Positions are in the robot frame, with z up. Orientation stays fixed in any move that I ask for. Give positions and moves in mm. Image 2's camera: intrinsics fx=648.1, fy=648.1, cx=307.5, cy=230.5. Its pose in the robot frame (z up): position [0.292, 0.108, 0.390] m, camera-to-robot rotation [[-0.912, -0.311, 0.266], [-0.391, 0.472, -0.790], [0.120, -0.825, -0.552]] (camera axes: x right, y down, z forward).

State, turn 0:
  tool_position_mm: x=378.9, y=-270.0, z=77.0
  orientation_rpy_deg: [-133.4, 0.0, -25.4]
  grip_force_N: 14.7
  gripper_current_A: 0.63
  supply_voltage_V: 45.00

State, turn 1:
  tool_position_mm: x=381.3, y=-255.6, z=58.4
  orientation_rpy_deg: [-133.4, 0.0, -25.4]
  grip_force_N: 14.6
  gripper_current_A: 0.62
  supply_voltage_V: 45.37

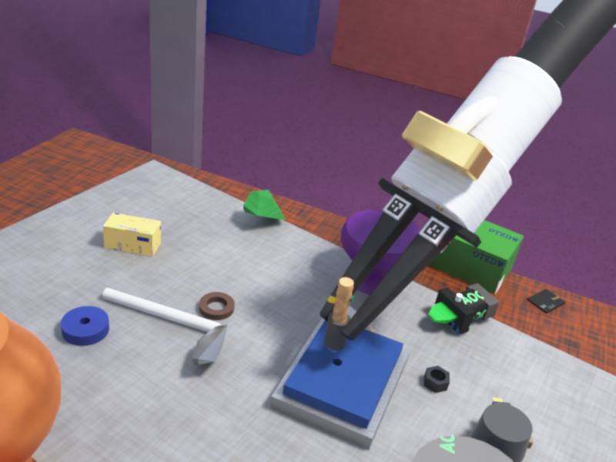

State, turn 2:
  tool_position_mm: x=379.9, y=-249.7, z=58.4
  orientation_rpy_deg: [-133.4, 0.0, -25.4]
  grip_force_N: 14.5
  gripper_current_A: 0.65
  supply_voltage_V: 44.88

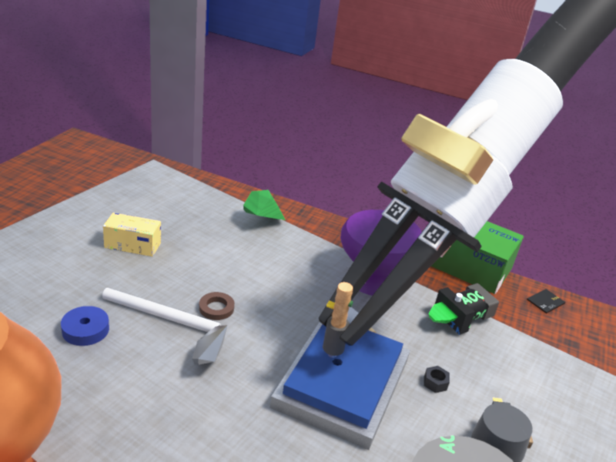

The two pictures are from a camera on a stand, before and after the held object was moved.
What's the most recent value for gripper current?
0.65 A
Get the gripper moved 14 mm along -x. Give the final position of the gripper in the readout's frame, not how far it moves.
x=365.9, y=-249.7, z=58.4
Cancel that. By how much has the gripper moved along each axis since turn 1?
x=-1.4, y=5.9, z=0.0
